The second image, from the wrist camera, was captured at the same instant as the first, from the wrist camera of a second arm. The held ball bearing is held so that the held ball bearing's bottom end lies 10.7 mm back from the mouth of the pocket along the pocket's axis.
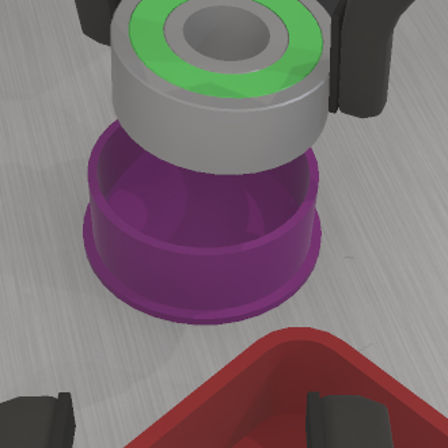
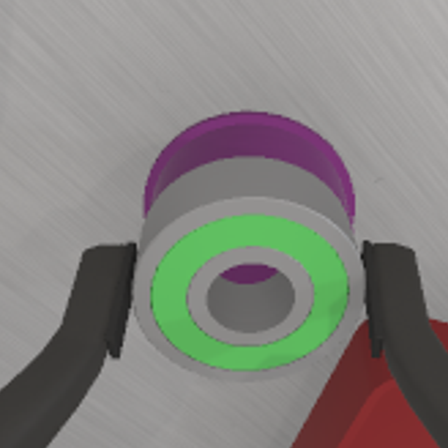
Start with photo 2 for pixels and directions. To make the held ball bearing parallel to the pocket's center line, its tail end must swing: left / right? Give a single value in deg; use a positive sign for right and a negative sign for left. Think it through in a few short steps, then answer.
Leading end at [247, 252]
10 mm back along its center line: [249, 285]
If it were straight, that would be at [247, 286]
The difference has a component of 2.6 px right
At about 5.97 px/mm, that's 2.6 / 5.97 = 0.4 mm
Its tail end leans asin(0.4 / 10) = 2° that way, so its leading end points left
Final answer: -2

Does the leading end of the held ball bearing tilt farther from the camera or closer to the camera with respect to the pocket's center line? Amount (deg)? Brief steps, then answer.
Leading end at [247, 252]
10 mm back along its center line: [249, 285]
If it were straight, that would be at [247, 286]
The difference has a component of 0.2 px closer to the camera
At about 4.72 px/mm, that's 0.2 / 4.72 = 0.0 mm
Its tail end leans asin(0.0 / 10) = 0° that way
Final answer: 0°

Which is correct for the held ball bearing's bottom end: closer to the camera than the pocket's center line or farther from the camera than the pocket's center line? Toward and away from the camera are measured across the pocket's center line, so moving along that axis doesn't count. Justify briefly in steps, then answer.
Photo 2: leading end at [247, 252], pocket at [250, 251]
Photo 1: leading end at [220, 98], pocket at [204, 169]
Let g be the gap along the axis, d the offset away from photo 2's camera, and s the offset to the right in photo 2
s ≈ -0.5 mm
In photo 2 it looks 0.1 mm out along the axis: 0.57 g + 0.82 d = 0.1
In photo 1 it looks 12.4 mm out along the axis: 0.73 g - 0.61 d - 0.29 s = 12.4
Solving: g = 10.7 mm, d = -7.3 mm
Final answer: closer

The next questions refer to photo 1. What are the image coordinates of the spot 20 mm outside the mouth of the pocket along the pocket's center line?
[205, 78]

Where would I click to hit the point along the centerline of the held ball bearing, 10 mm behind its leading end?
[225, 50]

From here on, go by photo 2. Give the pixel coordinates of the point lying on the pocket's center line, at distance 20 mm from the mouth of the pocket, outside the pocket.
[250, 316]

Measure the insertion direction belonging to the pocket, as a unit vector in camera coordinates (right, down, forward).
[-0.05, -0.56, 0.83]

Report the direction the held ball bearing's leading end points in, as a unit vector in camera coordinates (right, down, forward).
[-0.09, -0.55, 0.83]

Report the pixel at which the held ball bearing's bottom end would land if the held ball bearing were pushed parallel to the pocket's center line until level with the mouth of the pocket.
[247, 220]

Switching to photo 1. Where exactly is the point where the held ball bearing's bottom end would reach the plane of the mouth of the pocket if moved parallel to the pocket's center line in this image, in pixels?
[219, 144]

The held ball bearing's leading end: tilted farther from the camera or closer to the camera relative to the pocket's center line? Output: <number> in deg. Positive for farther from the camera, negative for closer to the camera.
1
